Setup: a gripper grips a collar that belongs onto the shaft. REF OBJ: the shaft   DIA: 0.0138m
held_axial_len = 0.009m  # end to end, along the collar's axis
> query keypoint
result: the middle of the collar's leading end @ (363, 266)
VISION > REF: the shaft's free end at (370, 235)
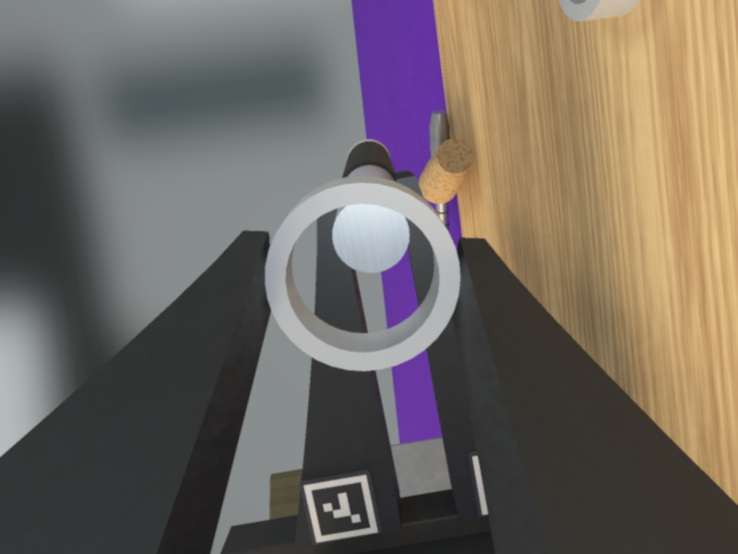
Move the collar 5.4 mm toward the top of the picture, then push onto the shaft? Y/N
Yes. It's already straight, so go ahead.
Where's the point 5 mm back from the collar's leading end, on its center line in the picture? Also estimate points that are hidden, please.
(362, 273)
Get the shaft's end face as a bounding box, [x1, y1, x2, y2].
[332, 197, 409, 272]
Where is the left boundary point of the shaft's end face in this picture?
(332, 235)
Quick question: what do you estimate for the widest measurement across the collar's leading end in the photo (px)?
180
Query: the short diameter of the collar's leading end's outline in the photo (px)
174
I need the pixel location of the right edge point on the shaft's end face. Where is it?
(409, 235)
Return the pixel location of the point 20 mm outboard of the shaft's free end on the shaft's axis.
(371, 264)
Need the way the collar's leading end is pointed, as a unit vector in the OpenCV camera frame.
[0.00, -0.27, 0.96]
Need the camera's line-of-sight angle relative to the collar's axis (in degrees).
15
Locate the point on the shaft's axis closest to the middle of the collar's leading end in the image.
(370, 237)
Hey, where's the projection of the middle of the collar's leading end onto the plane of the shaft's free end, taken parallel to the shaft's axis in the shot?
(363, 264)
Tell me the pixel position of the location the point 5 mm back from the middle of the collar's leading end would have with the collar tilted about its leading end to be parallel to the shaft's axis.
(362, 273)
